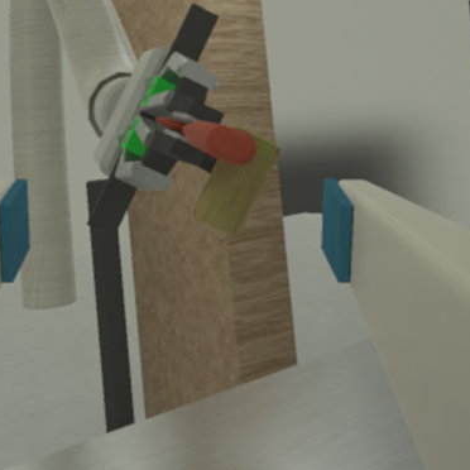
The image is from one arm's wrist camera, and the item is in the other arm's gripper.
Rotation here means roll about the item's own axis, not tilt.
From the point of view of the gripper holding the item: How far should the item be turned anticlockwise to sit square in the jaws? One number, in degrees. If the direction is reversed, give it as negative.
6

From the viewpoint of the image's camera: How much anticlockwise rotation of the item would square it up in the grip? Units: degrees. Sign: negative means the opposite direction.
-6
